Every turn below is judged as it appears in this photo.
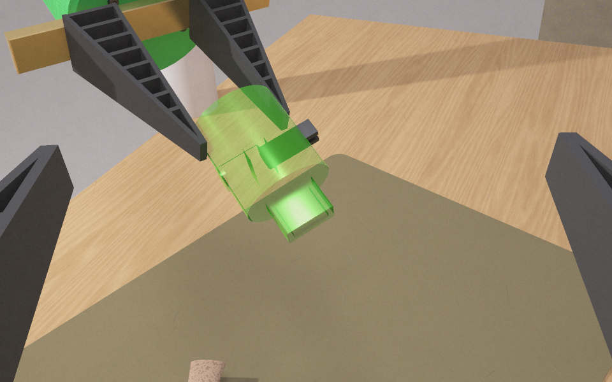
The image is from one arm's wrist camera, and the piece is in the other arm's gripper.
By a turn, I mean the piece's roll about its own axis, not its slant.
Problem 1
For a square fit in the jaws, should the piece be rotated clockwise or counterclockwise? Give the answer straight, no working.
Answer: clockwise

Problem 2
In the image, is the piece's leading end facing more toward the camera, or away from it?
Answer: toward
